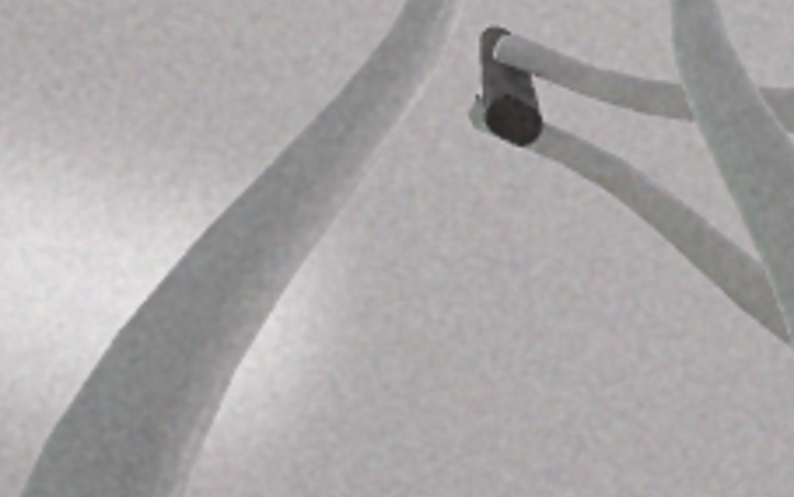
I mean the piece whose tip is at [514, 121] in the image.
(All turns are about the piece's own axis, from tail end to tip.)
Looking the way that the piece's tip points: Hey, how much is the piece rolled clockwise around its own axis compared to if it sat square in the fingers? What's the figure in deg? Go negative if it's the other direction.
-8
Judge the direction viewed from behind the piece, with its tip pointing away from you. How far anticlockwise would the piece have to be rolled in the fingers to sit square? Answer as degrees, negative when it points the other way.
-8
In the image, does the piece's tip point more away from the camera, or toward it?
Toward
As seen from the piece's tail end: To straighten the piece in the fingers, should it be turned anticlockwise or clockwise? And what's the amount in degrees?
8° clockwise
